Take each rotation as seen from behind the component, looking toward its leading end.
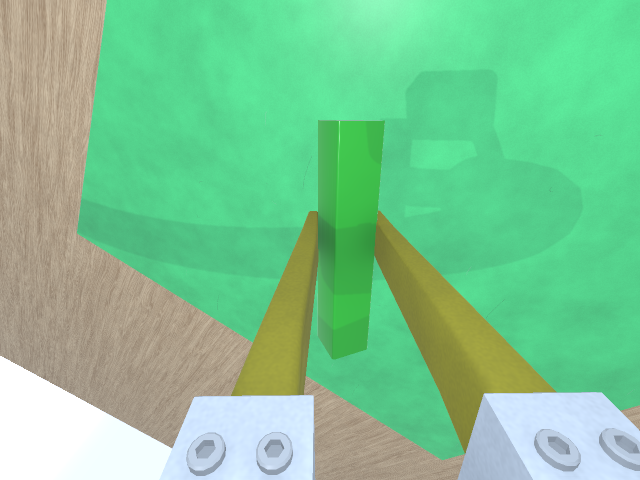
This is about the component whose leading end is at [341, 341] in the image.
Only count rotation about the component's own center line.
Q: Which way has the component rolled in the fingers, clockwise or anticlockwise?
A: Anticlockwise

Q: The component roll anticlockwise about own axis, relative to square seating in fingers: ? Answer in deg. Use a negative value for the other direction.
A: 23

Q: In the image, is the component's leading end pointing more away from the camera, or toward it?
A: Away
